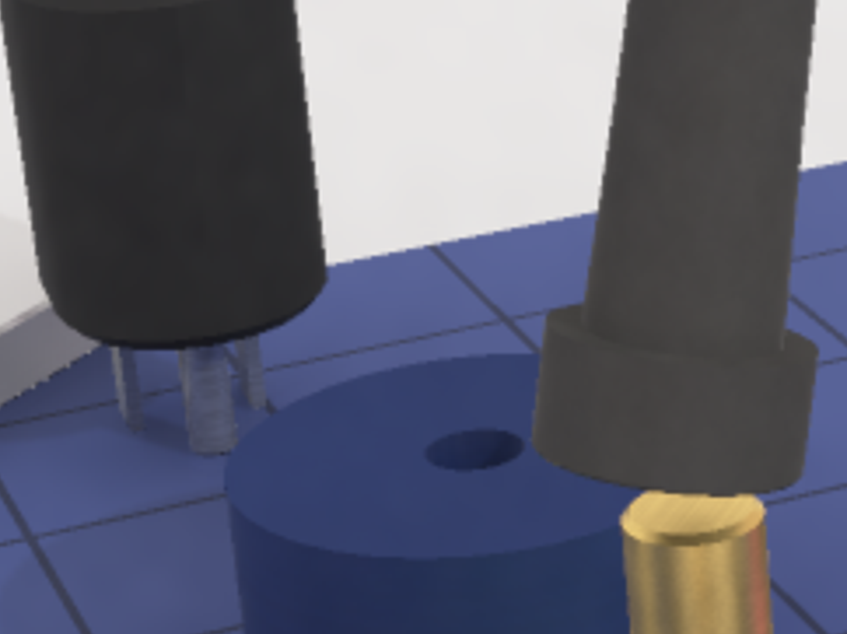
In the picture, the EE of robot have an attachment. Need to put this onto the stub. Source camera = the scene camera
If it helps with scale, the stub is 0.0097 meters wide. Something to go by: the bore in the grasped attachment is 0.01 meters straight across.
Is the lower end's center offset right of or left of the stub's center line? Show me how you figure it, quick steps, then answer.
Lower end at (667, 460), stub at (692, 507)
Gap along the axis ≈ 5.2 mm
Pushed straight on, it lands at (673, 531)
Its miss has a component of 20.9 px left
Scale that way ≈ 15.05 px/mm
Offset = 20.9 / 15.05 = 1.4 mm
Answer: Left

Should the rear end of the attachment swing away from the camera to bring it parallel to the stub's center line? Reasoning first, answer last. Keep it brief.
If it were straight, the attachment would be seen about 66° from end-on
It's seen about 76° from end-on
Its rear end leans 76 - 66 = 10° away from the camera, so its lower end points towards the camera
Answer: No

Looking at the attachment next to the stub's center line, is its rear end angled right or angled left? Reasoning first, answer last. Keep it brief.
Lower end at (667, 460)
20 mm back along its center line: (703, 160)
If it were straight, that would be at (643, 172)
The difference has a component of 60.7 px right
At about 15.67 px/mm, that's 60.7 / 15.67 = 3.9 mm
Its rear end leans asin(3.9 / 20) = 11° that way, so its lower end points left
Answer: Right

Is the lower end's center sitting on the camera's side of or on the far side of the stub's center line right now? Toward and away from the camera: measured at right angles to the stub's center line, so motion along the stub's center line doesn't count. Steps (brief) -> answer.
Lower end at (667, 460), stub at (692, 507)
Gap along the axis ≈ 5.2 mm
Pushed straight on, it lands at (673, 531)
Its miss has a component of 23.0 px towards the camera
Scale that way ≈ 6.31 px/mm
Offset = 23.0 / 6.31 = 3.6 mm
Answer: Camera's side
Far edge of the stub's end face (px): (689, 481)
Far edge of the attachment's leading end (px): (660, 427)
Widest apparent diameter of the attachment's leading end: 273 px
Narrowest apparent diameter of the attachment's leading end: 66 px
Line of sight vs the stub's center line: 65 degrees
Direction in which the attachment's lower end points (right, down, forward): [-0.13, 0.97, 0.22]
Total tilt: 15 degrees
